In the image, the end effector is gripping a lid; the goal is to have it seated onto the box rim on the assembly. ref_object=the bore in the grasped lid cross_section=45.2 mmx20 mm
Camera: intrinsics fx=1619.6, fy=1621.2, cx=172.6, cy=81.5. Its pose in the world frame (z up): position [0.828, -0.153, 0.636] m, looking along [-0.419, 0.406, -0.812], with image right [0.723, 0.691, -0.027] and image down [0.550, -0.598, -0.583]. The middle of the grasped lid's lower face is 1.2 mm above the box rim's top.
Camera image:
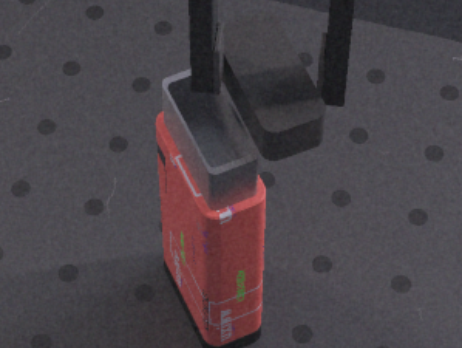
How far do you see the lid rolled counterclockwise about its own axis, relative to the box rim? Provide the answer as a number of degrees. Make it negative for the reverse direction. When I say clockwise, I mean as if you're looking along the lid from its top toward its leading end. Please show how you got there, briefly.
Across its leading end, its midline runs from (237, 111) to (298, 90)
Matched to the box rim, that would run from (238, 111) to (298, 89)
So it's rolled about 2° clockwise
=> -2

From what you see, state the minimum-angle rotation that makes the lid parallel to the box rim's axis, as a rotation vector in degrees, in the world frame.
[0, 0, 0]

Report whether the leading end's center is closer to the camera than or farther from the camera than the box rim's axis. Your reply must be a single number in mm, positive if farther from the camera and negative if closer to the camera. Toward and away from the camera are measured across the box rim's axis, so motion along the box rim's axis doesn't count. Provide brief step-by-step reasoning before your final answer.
Leading end at (268, 100), box rim at (209, 118)
Gap along the axis ≈ 1.2 mm
Pushed straight on, it lands at (268, 102)
Its miss has a component of 16.4 px farther from the camera
Scale that way ≈ 2.38 px/mm
Offset = 16.4 / 2.38 = 6.9 mm
=> 6.9

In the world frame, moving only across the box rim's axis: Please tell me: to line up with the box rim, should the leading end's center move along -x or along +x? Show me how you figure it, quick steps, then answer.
Move right ≈ -20.3 mm, along [0.75, 0.67, 0.00]
Move farther from the camera ≈ -6.9 mm, along [-0.67, 0.75, 0.00]
x: -20.3 × 0.75 + -6.9 × -0.67 = -10.6 mm
=> -x

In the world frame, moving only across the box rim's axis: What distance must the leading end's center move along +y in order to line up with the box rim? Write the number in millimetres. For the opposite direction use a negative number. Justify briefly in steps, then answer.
Move right ≈ -20.3 mm, along [0.75, 0.67, 0.00]
Move farther from the camera ≈ -6.9 mm, along [-0.67, 0.75, 0.00]
y: -20.3 × 0.67 + -6.9 × 0.75 = -18.8 mm
=> -18.8

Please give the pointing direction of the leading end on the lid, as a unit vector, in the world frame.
[0.00, 0.00, -1.00]

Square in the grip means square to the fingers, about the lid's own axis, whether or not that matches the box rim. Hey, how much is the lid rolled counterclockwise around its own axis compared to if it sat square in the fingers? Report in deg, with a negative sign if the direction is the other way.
30
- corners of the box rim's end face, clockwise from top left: (159, 80), (207, 62), (261, 157), (210, 176)
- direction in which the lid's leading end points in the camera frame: [0.03, 0.58, 0.81]
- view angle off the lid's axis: 35°
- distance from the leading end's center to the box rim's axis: 21.5 mm
